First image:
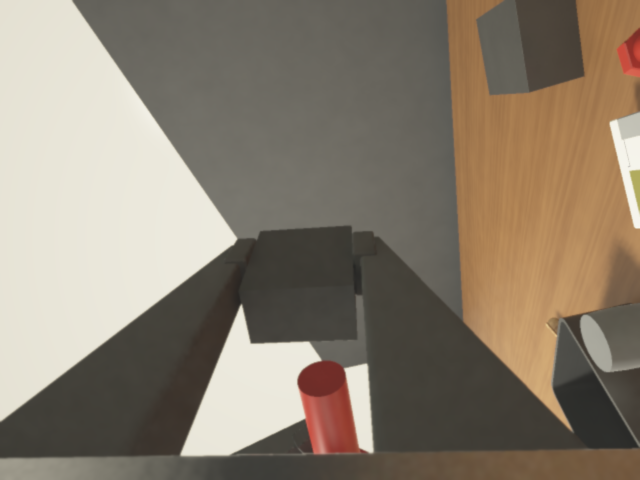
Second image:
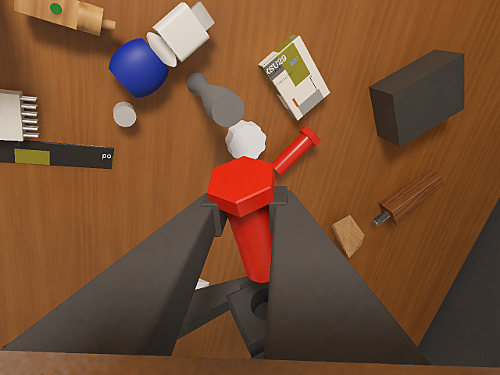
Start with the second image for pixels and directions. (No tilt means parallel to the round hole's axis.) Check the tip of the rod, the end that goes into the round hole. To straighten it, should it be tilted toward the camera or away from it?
Away from it
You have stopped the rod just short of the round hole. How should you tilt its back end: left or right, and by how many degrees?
Right, 4°
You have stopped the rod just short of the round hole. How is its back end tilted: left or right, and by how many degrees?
Left, 4°
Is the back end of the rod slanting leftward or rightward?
It slants leftward.
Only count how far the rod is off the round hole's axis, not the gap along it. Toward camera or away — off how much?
1.6 mm away from the camera.
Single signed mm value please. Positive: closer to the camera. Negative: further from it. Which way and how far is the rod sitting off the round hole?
-1.6
